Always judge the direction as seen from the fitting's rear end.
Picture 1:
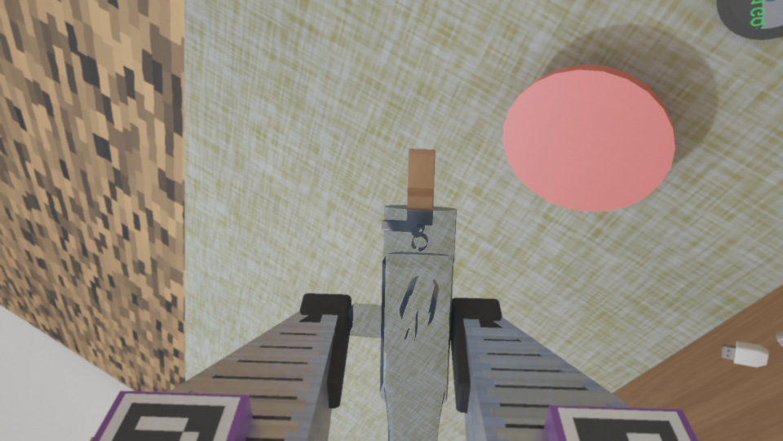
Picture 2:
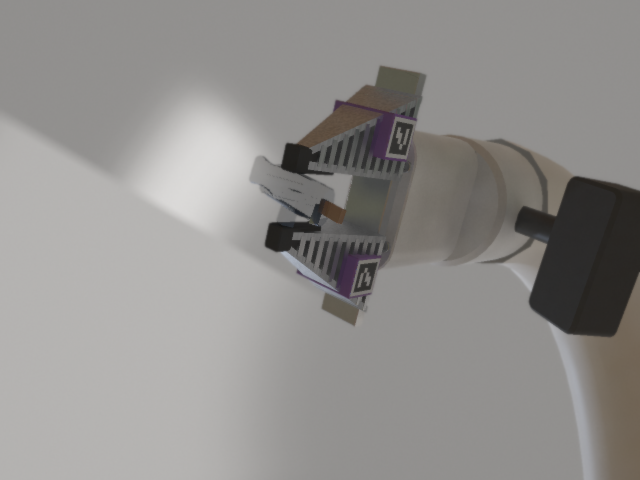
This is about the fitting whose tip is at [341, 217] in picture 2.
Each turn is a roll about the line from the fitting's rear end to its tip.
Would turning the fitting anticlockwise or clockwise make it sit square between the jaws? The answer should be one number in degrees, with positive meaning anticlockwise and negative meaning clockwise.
-7
